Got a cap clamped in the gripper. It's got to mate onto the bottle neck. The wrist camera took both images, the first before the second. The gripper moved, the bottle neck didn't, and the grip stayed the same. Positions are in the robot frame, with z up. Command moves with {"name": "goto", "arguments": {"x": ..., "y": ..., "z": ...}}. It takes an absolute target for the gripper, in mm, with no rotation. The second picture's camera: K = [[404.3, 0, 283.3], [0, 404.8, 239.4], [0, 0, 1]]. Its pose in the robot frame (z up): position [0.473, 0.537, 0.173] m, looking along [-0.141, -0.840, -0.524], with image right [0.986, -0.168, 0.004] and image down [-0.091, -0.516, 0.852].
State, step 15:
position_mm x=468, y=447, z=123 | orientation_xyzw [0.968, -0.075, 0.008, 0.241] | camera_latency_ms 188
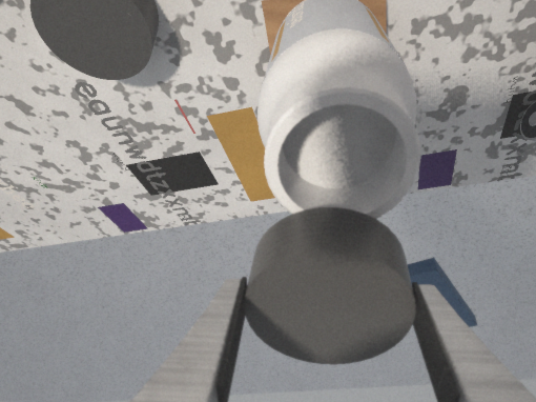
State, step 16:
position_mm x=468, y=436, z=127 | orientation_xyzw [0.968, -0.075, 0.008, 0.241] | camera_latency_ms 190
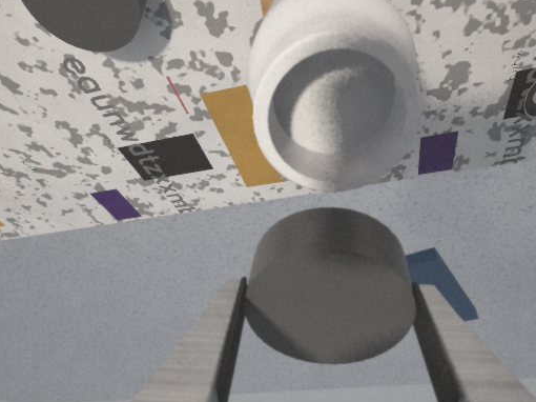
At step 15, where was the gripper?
x=468, y=447, z=123
